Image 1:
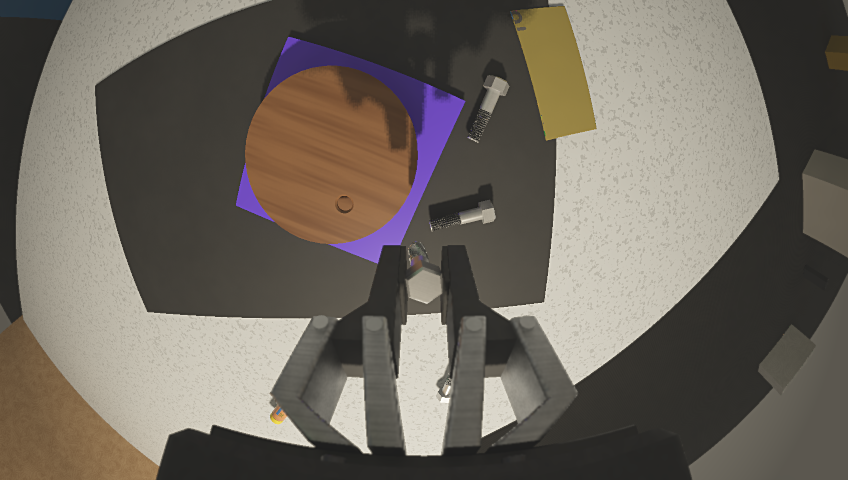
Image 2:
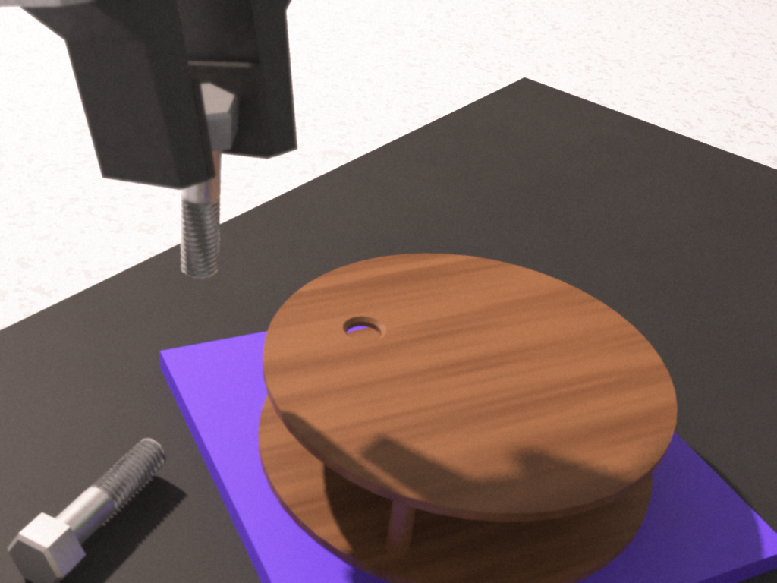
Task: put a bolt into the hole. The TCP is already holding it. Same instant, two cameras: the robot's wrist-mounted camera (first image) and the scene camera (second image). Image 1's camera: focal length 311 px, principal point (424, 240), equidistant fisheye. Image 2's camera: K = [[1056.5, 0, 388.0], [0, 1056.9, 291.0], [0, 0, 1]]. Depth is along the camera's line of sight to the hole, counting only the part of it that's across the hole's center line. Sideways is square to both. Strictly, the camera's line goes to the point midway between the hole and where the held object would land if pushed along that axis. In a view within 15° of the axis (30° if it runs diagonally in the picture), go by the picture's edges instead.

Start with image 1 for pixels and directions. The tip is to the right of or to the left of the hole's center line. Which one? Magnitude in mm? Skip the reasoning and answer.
right, 41 mm
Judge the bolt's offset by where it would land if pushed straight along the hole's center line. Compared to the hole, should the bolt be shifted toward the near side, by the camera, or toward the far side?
Toward the near side, 1 mm.
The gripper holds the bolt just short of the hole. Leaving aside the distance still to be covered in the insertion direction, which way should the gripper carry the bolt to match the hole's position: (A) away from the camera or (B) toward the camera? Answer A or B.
B
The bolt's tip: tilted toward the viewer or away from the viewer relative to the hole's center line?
away
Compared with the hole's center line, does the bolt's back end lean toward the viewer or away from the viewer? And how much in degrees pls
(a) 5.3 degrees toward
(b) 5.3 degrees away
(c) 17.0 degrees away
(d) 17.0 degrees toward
a
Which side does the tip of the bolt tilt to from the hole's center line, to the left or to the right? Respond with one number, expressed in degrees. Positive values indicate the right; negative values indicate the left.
-2.0
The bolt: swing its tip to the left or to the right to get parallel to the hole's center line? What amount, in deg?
right, 2.0 degrees
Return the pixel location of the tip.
(416, 249)
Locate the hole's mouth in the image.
(344, 204)
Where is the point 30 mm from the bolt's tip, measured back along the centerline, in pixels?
(422, 275)
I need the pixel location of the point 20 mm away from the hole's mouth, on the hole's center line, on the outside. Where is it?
(335, 214)
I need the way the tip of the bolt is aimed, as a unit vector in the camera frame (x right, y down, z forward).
[-0.09, -0.29, 0.95]
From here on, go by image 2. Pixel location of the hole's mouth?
(364, 328)
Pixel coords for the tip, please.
(199, 268)
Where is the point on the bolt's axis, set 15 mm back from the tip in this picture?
(200, 209)
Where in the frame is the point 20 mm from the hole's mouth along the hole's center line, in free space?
(373, 257)
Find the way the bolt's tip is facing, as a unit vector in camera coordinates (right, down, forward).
[-0.12, 0.77, 0.63]
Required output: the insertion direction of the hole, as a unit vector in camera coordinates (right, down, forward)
[-0.11, 0.83, 0.55]
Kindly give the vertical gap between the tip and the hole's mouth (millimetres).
25 mm
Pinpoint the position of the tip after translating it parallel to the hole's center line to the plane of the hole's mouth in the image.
(198, 363)
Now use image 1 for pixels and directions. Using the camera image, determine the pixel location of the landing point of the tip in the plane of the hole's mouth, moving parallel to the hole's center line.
(416, 231)
